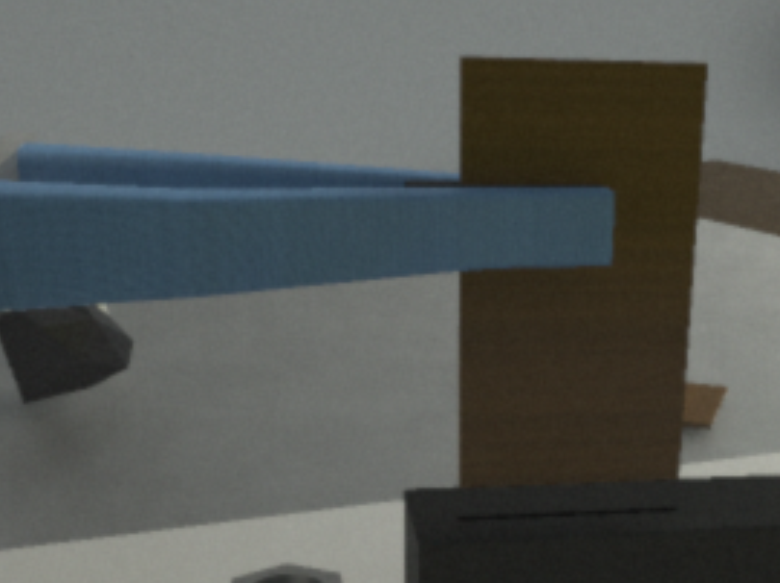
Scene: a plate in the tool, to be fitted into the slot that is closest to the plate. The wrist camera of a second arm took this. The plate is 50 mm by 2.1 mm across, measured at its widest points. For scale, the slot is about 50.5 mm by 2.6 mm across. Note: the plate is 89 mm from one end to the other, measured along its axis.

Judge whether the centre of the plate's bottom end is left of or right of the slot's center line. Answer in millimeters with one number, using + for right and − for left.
0.0

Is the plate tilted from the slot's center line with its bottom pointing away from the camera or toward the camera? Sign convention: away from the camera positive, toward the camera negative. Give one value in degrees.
0.0
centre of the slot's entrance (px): [568, 513]
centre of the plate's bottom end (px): [570, 482]
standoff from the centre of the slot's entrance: 7.7 mm
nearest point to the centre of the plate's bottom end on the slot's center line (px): [570, 481]
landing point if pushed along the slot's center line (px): [569, 514]
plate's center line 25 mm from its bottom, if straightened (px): [574, 374]
